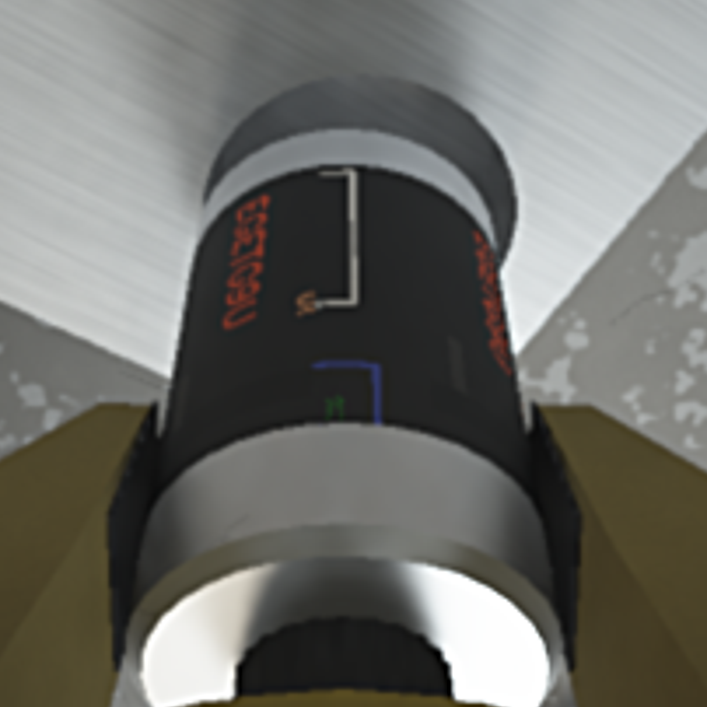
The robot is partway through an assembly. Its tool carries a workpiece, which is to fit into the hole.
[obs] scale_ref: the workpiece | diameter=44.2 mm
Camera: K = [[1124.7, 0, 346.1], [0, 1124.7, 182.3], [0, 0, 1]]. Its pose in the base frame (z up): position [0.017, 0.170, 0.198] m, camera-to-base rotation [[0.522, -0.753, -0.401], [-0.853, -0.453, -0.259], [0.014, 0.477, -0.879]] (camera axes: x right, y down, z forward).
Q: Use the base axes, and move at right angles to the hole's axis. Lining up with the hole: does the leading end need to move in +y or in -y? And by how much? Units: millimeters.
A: -y, 1.3 mm

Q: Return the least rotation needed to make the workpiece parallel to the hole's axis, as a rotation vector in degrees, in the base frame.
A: [-3, 6, 0]

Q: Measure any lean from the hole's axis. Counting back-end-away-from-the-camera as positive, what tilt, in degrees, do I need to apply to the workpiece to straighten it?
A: -7 degrees

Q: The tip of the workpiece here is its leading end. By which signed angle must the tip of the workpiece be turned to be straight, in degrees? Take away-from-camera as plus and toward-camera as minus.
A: +7°

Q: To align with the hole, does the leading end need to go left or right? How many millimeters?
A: right, 2.4 mm

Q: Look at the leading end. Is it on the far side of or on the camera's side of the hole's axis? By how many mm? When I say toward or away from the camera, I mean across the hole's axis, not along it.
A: far side, 1.3 mm

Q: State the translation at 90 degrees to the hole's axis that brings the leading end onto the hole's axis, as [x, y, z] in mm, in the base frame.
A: [2.4, -1.3, 0.0]

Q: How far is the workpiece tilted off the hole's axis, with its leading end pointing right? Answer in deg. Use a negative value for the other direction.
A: 1

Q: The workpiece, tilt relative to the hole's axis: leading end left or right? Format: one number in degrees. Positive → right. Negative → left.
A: 1

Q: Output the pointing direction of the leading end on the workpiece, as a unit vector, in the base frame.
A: [0.11, 0.05, -0.99]
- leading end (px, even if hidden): (345, 245)
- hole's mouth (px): (360, 219)
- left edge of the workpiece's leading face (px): (212, 249)
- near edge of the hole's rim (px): (355, 74)
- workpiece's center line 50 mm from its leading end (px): (344, 520)
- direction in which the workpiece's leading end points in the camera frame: [0.00, -0.58, 0.81]
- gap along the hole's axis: 5.3 mm
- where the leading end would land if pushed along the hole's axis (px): (344, 227)
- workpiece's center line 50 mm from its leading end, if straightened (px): (350, 482)
